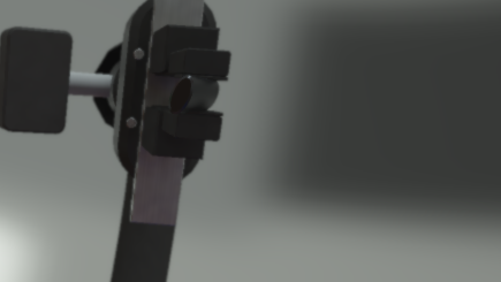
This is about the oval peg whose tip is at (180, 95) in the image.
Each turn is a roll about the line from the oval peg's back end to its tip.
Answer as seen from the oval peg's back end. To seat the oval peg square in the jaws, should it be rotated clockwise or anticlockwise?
Clockwise

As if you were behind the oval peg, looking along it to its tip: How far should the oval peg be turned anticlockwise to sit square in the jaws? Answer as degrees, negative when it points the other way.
-17
